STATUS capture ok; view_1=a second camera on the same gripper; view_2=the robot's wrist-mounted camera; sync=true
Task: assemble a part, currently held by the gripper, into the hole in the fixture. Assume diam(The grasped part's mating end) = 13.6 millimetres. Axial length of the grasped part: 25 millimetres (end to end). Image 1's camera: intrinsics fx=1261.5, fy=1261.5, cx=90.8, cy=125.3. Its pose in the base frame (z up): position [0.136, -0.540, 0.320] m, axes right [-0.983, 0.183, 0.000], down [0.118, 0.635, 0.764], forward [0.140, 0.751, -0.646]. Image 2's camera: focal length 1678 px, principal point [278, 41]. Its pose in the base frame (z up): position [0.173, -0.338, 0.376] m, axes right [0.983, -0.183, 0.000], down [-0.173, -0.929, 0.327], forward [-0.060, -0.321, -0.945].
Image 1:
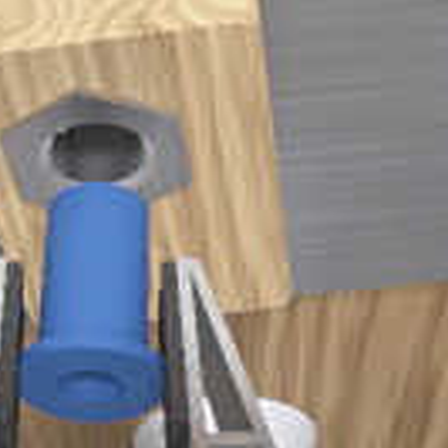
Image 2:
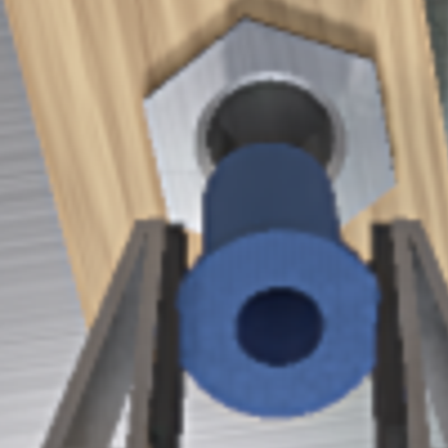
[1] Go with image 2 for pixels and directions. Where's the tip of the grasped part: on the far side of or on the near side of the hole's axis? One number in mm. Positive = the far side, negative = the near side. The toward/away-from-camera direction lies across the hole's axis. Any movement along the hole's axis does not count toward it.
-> 2.2

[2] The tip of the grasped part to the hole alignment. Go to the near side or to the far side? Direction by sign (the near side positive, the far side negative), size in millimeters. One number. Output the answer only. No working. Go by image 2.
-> 2.2
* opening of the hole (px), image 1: [97, 161]
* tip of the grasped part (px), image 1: [98, 213]
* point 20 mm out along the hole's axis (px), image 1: [97, 283]
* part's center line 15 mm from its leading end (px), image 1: [94, 311]
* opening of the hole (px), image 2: [270, 144]
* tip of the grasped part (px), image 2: [268, 204]
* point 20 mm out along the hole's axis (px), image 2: [269, 225]
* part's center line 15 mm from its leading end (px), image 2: [274, 272]
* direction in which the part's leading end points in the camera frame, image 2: [-0.04, -0.33, 0.94]
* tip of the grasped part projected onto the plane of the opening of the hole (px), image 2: [269, 163]
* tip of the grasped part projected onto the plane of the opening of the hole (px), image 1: [98, 151]

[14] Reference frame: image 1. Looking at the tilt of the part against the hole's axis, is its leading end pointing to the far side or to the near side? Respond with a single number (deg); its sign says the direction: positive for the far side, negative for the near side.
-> 0

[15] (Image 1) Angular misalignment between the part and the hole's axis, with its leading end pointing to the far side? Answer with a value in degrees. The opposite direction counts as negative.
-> 0
